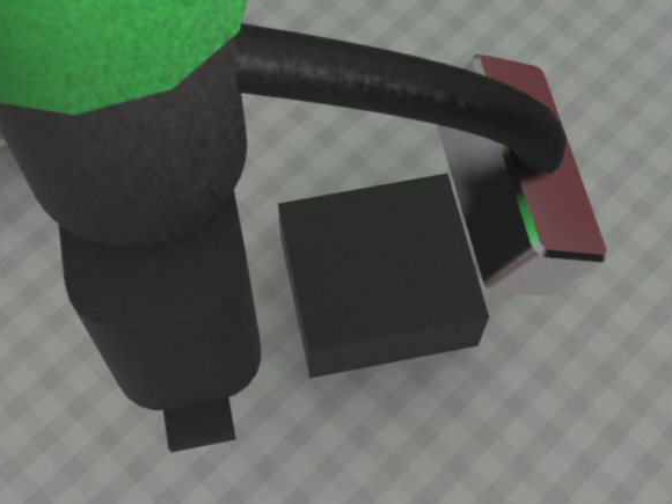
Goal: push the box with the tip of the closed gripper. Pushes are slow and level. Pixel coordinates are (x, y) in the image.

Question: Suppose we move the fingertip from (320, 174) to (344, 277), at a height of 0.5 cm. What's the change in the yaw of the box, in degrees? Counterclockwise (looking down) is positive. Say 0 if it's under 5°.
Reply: 16
